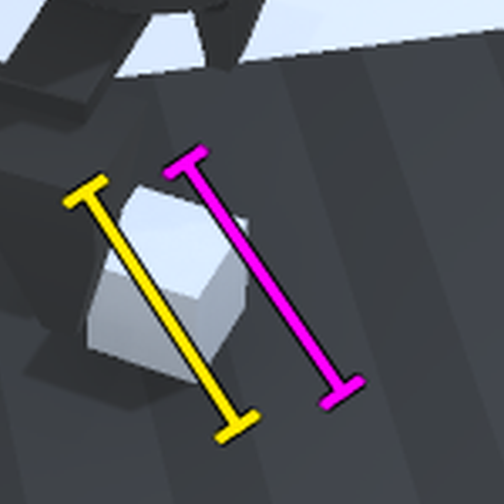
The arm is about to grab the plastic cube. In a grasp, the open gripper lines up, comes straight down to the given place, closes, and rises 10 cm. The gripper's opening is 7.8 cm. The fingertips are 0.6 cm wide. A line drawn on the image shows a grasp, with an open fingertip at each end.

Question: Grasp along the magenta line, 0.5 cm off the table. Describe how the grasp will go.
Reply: It slips out as the fingers close.
